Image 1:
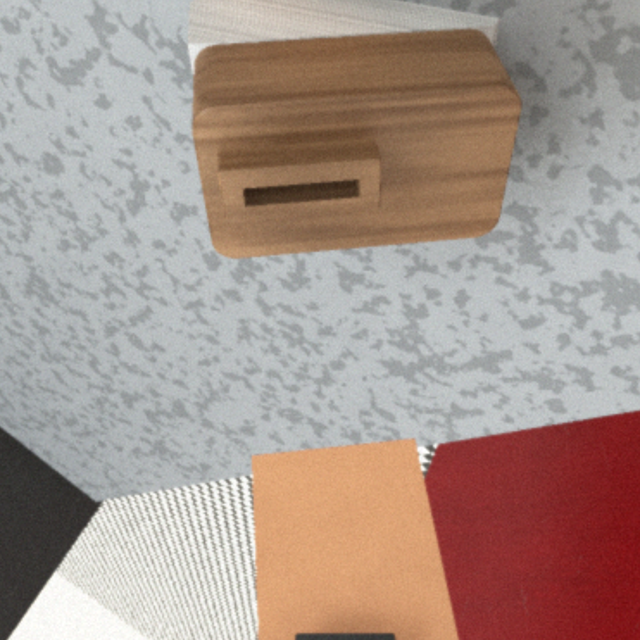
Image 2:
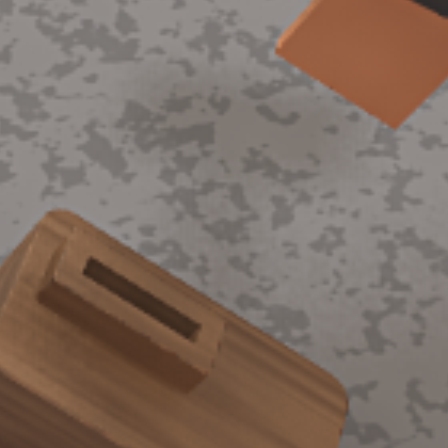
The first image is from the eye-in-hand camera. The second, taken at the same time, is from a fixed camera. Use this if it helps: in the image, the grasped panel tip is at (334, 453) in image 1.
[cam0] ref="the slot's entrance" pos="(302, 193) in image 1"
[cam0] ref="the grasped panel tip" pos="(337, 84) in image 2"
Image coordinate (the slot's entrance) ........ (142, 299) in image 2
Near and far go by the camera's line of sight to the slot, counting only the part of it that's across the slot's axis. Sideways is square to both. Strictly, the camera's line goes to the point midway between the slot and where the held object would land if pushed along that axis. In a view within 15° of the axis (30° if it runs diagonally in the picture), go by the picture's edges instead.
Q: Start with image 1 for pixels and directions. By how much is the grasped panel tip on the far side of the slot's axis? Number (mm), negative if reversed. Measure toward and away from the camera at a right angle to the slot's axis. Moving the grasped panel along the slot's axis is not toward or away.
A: -3.6

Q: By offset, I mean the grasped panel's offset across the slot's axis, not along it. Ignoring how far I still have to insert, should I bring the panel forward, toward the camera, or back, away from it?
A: I should bring it back.
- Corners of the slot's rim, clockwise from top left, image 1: (242, 188), (360, 179), (359, 197), (244, 206)
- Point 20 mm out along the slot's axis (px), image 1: (309, 247)
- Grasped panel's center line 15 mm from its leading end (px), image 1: (344, 535)
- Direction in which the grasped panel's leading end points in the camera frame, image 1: [-0.12, -0.72, 0.69]
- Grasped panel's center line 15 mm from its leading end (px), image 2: (379, 39)
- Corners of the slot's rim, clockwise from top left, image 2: (89, 255), (201, 325), (195, 344), (81, 273)
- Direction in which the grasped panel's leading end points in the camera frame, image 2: [-0.46, 0.57, 0.68]
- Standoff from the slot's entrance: 76.9 mm
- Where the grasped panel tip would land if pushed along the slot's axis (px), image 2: (143, 286)
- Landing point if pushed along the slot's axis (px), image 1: (297, 181)
